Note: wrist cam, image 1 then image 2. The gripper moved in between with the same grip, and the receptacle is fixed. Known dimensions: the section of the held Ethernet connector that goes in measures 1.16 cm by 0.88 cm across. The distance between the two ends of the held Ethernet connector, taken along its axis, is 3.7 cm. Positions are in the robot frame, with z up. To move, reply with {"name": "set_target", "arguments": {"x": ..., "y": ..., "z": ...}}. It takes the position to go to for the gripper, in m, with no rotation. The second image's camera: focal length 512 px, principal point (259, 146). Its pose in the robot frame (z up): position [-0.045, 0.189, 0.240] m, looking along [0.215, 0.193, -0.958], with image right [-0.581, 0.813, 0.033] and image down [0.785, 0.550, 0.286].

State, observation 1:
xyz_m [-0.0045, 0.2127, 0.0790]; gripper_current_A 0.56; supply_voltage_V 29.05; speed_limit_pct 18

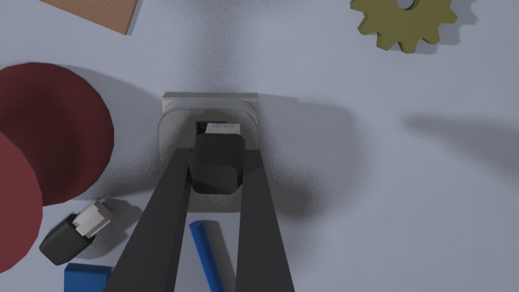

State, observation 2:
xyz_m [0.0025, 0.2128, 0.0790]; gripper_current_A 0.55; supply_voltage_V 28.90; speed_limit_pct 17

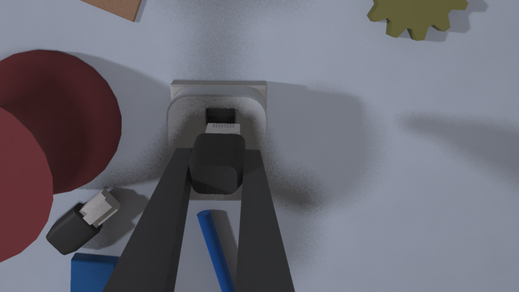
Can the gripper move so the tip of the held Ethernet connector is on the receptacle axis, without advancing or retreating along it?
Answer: {"name": "set_target", "arguments": {"x": 0.0042, "y": 0.2112, "z": 0.0790}}
